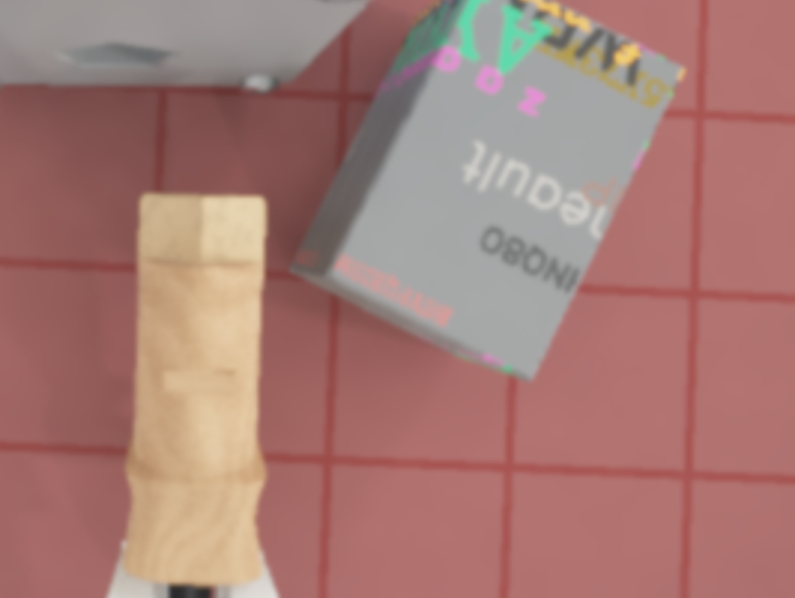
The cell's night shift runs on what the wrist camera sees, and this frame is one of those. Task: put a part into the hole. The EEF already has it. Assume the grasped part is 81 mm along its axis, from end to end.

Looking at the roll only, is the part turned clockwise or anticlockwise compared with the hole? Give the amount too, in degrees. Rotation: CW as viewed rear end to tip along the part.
anticlockwise, 3 degrees

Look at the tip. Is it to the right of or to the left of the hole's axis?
right

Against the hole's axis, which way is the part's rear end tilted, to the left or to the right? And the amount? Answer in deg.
left, 2 degrees

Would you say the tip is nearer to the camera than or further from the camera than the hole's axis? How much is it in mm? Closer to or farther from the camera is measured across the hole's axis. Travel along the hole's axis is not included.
0 mm

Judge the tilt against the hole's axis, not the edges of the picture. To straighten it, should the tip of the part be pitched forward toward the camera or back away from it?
The tip should be pitched back away from the camera.

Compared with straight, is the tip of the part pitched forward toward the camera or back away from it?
The tip is pitched forward toward the camera.
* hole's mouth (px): [116, 57]
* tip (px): [202, 196]
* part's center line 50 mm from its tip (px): [191, 546]
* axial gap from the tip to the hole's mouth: 20 mm
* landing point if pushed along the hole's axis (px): [202, 57]
